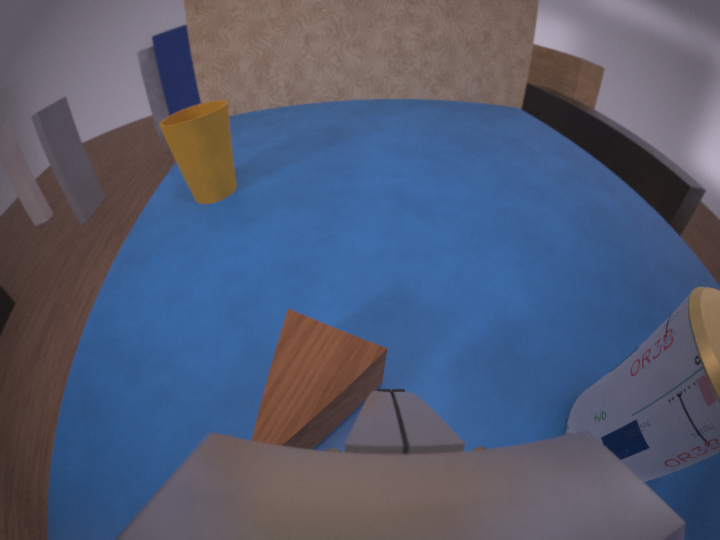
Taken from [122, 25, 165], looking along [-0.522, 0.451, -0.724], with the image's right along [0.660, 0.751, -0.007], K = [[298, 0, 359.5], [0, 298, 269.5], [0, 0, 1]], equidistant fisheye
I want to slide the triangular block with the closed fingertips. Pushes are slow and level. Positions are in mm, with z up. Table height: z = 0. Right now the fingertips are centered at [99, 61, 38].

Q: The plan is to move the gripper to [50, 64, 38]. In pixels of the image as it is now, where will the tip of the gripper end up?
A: [326, 329]

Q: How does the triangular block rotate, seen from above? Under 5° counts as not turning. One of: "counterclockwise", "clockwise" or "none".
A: counterclockwise

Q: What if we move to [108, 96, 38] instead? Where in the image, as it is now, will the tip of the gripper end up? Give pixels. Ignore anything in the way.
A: [455, 367]

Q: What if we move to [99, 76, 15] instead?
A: [406, 398]
